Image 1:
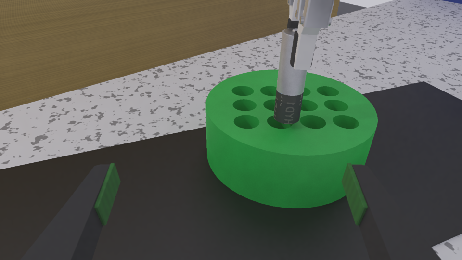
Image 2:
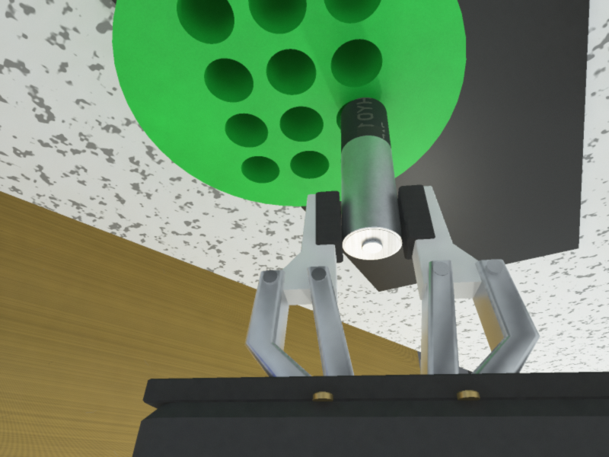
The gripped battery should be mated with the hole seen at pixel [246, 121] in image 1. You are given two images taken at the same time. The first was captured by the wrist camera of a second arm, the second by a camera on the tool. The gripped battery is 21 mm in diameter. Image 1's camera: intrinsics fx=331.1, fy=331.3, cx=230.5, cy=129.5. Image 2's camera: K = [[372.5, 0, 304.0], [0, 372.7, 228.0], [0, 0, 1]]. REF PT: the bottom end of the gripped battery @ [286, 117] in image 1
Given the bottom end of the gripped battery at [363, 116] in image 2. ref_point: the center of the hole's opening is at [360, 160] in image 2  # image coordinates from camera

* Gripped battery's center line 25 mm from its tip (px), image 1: [290, 89]
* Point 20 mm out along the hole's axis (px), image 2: [363, 188]
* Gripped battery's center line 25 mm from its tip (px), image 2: [366, 154]
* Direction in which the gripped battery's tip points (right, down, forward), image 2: [0.05, -0.82, 0.58]
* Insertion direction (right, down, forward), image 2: [0.02, -0.81, 0.58]
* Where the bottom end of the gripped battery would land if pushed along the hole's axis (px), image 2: [362, 109]
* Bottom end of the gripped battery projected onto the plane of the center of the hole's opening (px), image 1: [285, 122]
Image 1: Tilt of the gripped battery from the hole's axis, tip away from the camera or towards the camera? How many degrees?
2 deg towards
